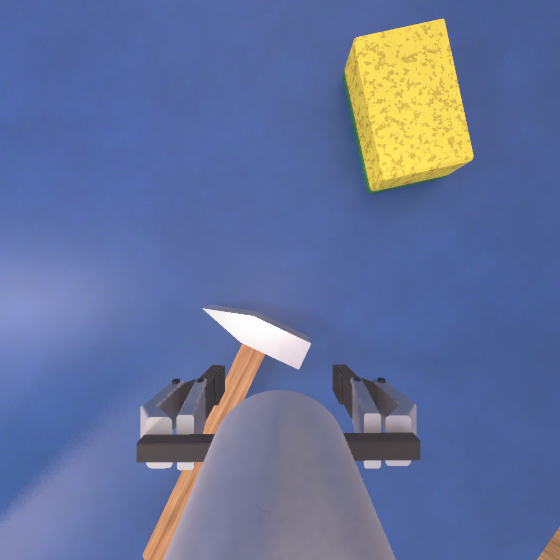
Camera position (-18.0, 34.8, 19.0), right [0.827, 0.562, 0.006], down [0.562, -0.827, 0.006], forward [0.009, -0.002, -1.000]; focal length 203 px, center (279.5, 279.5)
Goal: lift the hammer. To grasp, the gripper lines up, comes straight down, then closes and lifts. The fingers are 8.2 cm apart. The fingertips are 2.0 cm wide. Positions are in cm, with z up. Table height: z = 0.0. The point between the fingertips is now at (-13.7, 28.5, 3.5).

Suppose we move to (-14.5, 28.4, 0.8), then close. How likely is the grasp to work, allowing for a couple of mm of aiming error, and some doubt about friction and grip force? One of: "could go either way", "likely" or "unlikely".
could go either way
